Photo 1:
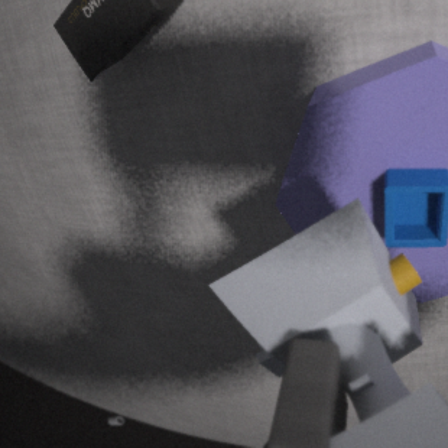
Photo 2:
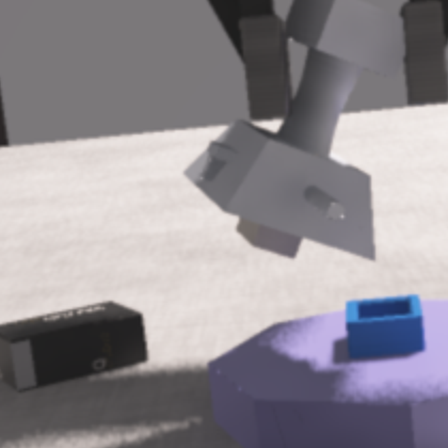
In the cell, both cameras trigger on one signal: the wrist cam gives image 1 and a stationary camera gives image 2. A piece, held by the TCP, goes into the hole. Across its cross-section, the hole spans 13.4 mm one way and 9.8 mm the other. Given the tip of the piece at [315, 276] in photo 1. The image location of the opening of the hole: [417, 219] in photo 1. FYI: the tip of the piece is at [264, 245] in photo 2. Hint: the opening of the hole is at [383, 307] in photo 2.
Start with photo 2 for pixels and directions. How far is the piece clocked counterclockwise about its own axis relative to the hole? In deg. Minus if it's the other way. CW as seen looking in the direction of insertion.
+21
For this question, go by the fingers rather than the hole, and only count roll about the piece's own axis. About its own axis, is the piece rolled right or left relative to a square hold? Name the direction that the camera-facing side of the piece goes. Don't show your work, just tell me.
Right
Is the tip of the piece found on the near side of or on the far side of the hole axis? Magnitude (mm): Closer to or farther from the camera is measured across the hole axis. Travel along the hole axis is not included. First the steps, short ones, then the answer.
Photo 2: tip at [264, 245], hole at [383, 307]
Photo 1: tip at [315, 276], hole at [417, 219]
Let g be the gap along the axis, d the offset away from photo 2's camera, and s the offset to the right in photo 2
s ≈ -20.5 mm
In photo 2 it looks 13.4 mm out along the axis: 0.97 g + 0.23 d + 0.01 s = 13.4
In photo 1 it looks 10.2 mm out along the axis: 0.65 g - 0.76 d + 0.04 s = 10.2
Solving: g = 14.5 mm, d = -2.1 mm
Answer: Near side, 2.1 mm
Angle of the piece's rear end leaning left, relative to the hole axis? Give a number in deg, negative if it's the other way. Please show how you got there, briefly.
Tip at [264, 245]
30 mm back along its center line: [323, 89]
If it were straight, that would be at [245, 78]
The difference has a component of 76.2 px right
At about 5.65 px/mm, that's 76.2 / 5.65 = 13.5 mm
Its rear end leans asin(13.5 / 30) = 27° that way, so its tip points left
Answer: -27
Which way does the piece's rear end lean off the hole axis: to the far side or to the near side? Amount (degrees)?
Far side, 2°
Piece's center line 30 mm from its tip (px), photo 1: [383, 401]
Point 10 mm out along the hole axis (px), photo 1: [420, 251]
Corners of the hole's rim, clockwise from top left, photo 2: [356, 302], [408, 297], [410, 314], [356, 319]
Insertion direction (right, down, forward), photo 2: [0.09, 0.98, 0.20]
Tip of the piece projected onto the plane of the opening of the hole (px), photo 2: [272, 322]
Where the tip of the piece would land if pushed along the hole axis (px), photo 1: [324, 228]
